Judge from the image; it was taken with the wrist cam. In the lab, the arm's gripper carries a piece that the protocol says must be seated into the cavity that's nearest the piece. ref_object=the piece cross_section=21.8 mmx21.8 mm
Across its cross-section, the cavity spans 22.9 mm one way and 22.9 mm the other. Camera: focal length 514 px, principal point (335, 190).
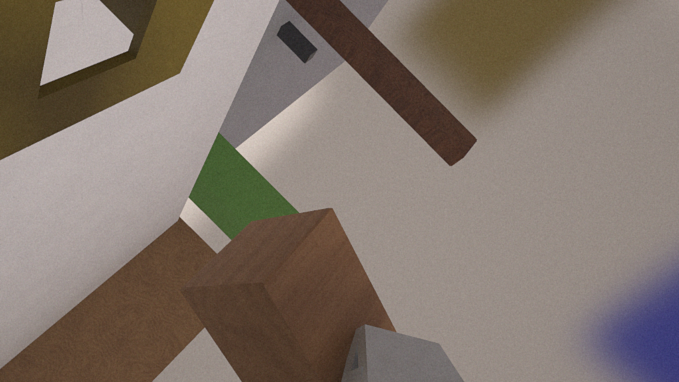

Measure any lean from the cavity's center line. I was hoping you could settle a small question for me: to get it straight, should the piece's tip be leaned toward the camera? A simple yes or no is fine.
No
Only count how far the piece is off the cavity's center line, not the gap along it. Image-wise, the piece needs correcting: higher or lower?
Higher
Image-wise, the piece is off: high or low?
Low
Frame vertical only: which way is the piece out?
Toward the bottom
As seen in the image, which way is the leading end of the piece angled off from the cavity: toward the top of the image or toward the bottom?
top
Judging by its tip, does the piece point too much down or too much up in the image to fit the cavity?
up
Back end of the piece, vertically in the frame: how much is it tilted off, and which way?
14°, down
